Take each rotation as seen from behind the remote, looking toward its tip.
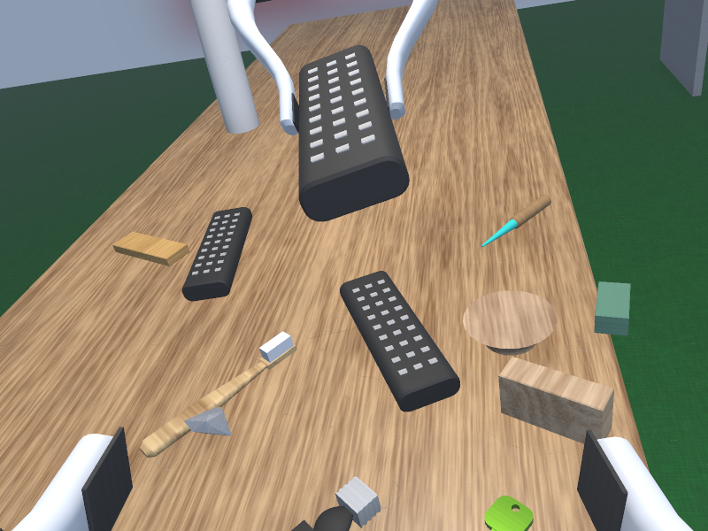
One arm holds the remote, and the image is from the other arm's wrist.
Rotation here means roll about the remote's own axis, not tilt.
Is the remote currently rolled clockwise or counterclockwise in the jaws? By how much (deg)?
9 degrees clockwise

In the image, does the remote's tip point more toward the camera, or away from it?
toward

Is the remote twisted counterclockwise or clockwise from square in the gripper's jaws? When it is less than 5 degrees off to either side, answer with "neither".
clockwise
